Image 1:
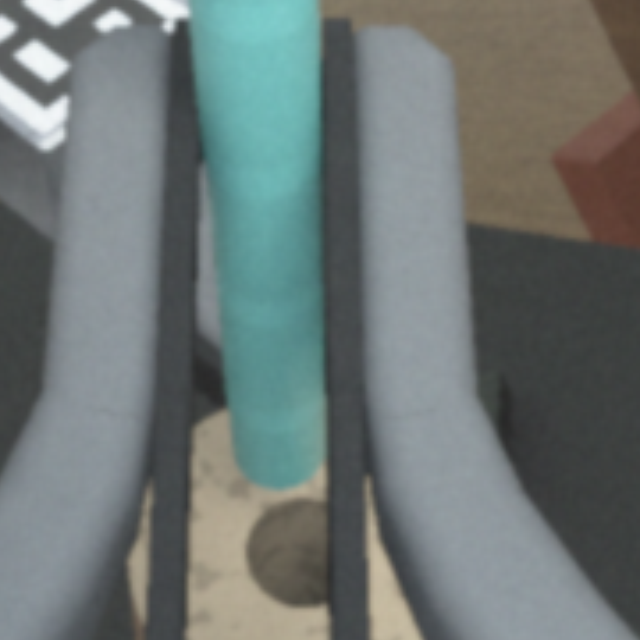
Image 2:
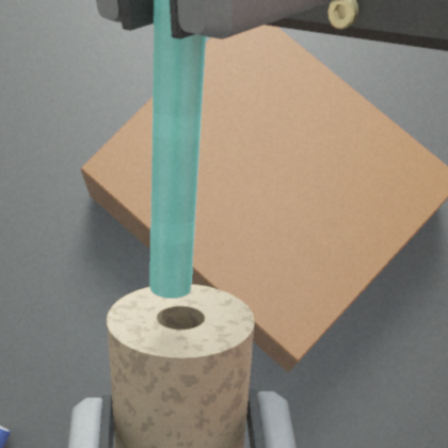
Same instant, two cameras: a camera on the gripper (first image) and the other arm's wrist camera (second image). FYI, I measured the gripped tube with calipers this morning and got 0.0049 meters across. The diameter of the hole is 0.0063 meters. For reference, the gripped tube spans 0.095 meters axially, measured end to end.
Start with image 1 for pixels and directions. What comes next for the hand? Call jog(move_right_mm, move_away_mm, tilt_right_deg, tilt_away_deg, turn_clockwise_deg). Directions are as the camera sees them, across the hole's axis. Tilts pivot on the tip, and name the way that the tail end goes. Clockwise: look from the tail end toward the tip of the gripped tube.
jog(1.7, -3.3, 3, 0, 0)
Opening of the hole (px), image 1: (303, 552)
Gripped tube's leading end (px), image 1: (279, 446)
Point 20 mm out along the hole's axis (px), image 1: (318, 386)
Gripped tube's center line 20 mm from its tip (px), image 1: (268, 257)
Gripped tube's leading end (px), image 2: (170, 288)
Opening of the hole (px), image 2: (180, 317)
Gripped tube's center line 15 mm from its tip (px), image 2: (175, 161)
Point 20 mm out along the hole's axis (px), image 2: (182, 159)
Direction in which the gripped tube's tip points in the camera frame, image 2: [-0.05, 0.79, 0.61]
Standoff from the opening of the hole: 6 mm
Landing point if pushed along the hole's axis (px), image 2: (170, 331)
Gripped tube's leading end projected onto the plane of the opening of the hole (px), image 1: (276, 492)
